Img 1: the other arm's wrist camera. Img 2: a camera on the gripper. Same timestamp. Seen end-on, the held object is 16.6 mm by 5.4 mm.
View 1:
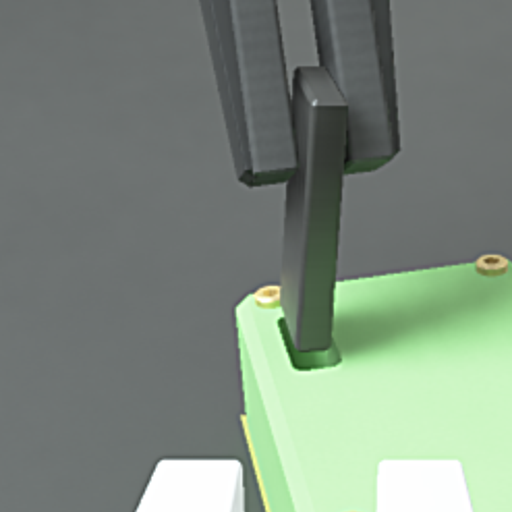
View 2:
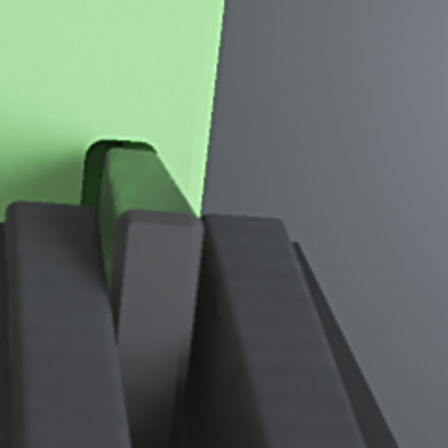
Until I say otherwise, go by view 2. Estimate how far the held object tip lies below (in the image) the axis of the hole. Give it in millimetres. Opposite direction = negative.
0
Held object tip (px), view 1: (304, 328)
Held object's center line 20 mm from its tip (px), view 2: (134, 277)
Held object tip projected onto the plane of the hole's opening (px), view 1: (305, 342)
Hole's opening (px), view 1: (308, 340)
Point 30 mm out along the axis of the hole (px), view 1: (293, 155)

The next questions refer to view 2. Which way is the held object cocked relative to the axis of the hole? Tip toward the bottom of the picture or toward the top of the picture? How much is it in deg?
1.1° down
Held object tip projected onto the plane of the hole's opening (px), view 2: (120, 228)

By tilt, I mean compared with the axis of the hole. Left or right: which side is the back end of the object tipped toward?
Left

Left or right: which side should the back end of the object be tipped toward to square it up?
Right
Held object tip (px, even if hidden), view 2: (124, 232)
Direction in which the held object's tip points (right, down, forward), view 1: [-0.08, 0.94, 0.34]

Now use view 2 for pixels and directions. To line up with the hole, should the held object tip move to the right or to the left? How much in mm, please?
1 mm left
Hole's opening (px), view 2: (114, 232)
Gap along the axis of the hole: 2 mm
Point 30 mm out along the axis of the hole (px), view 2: (180, 313)

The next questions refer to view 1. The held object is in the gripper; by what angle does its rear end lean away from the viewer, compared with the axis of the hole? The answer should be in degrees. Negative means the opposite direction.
0.4
